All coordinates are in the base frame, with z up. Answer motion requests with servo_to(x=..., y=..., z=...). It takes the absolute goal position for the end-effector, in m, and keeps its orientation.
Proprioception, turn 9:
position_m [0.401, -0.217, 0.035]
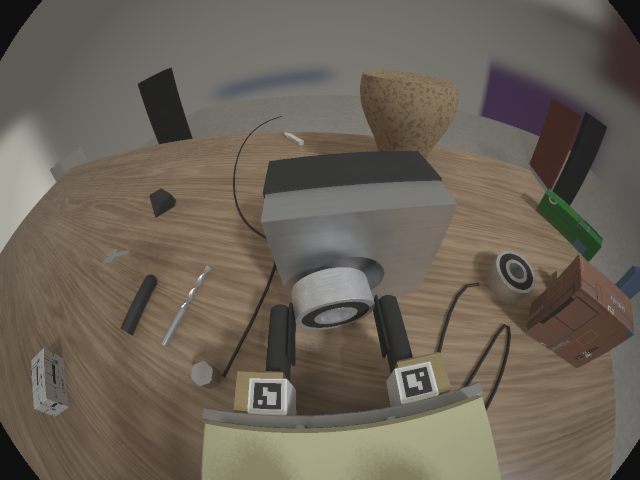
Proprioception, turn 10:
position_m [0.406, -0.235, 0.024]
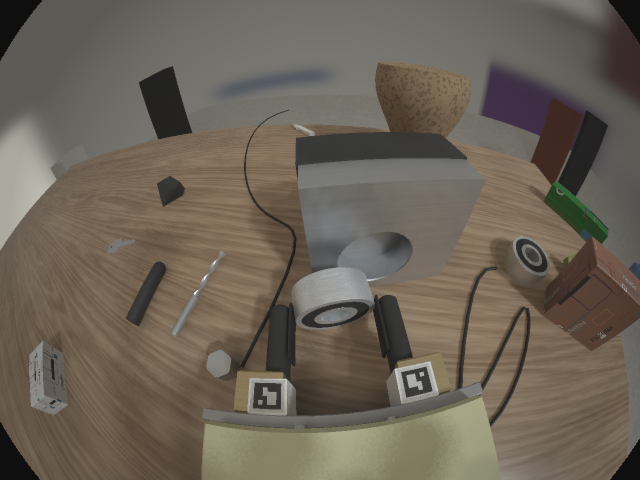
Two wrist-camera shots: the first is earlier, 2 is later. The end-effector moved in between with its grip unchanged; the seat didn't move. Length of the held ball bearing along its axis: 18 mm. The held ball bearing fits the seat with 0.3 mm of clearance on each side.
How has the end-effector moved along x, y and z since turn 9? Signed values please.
[0.005, -0.018, -0.011]

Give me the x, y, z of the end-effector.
[0.406, -0.235, 0.024]
